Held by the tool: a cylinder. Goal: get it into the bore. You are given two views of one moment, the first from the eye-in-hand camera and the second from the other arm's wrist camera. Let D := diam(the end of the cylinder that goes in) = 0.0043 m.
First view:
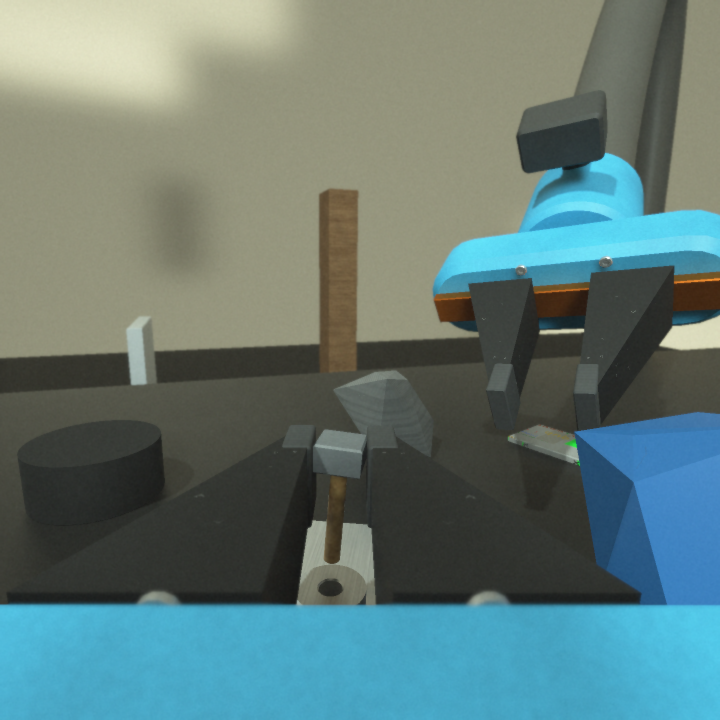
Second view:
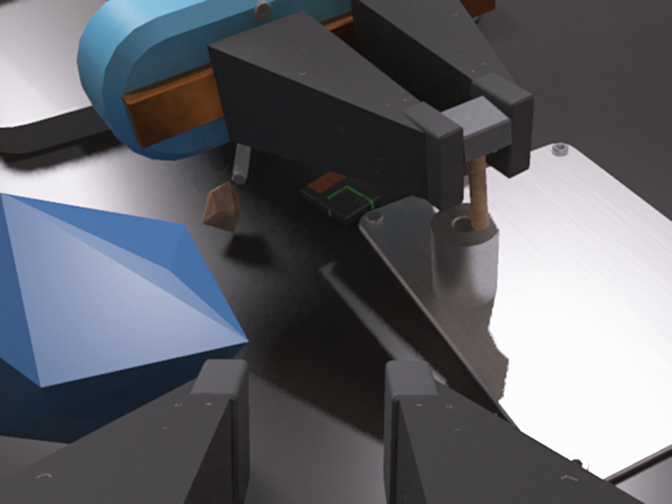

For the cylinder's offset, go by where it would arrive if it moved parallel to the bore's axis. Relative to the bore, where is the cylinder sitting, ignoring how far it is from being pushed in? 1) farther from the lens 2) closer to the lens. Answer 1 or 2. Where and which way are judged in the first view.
1
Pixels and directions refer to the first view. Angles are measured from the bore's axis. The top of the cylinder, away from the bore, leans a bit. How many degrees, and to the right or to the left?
4° to the right
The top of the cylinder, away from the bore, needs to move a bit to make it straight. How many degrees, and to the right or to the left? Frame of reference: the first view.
4° to the left
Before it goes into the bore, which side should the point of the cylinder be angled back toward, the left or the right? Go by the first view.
It should be angled back toward the right.
